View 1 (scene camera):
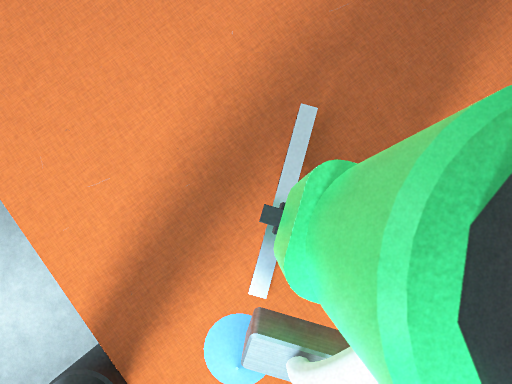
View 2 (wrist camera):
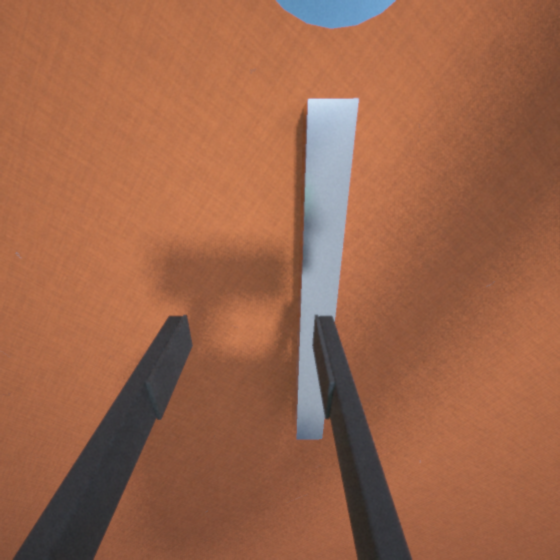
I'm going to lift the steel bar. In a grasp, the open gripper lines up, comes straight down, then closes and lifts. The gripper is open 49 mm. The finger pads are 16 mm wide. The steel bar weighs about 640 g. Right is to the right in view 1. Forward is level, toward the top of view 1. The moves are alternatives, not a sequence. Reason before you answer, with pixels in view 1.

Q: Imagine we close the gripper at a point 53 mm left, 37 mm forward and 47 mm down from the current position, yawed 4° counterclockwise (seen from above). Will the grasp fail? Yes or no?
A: Open fingertips: (235, 190) and (279, 199)
Their height above the table: 9 mm
Way in: a finger hits the steel bar at (282, 192).
Answer: Yes

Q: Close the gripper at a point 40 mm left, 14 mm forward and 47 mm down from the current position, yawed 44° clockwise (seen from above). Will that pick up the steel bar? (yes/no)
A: Open fingertips: (257, 196) and (280, 235)
Their height above the table: 9 mm
Way in: a finger hits the steel bar at (283, 235).
Answer: no
